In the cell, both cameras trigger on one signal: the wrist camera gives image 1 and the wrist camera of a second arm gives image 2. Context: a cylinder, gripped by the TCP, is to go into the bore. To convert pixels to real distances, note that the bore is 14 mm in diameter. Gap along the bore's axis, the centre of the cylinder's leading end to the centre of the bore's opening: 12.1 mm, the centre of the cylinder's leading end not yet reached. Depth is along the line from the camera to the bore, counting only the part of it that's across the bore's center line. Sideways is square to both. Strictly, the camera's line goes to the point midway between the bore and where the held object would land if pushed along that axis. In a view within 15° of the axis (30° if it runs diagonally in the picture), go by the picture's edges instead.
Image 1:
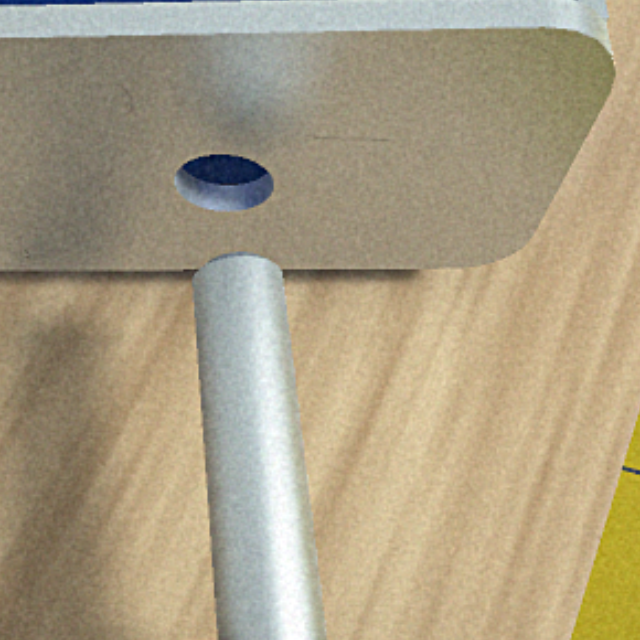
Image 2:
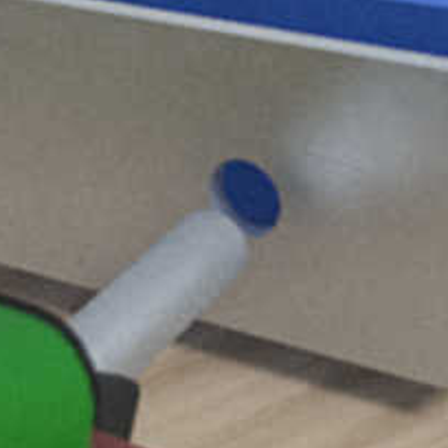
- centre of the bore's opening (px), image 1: [224, 184]
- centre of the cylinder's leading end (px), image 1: [236, 269]
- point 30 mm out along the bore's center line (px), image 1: [214, 386]
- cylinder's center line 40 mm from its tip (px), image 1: [265, 567]
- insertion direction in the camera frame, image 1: [0.02, -0.93, 0.37]
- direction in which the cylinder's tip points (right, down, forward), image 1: [-0.10, -0.92, 0.39]
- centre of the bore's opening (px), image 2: [244, 198]
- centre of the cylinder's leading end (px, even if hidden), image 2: [216, 242]
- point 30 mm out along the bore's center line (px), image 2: [142, 271]
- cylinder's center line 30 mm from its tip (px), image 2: [129, 324]
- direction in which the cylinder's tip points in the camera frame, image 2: [0.43, -0.43, 0.79]
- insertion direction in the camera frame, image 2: [0.53, -0.42, 0.73]
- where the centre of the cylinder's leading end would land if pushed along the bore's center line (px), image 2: [254, 214]
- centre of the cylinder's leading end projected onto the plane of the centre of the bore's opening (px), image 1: [239, 193]
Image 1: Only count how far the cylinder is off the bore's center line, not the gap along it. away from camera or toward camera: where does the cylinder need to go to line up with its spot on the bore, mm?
toward camera, 2 mm
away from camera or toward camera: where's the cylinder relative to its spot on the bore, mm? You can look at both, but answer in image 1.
away from camera, 2 mm
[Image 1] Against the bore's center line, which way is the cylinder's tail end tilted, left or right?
right
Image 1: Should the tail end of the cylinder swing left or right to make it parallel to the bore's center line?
left
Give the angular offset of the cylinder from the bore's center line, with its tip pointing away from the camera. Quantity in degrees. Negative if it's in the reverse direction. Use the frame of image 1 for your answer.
1.7
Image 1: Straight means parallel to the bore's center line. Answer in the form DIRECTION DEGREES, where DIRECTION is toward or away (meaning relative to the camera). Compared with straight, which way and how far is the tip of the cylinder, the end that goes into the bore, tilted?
away 1.7
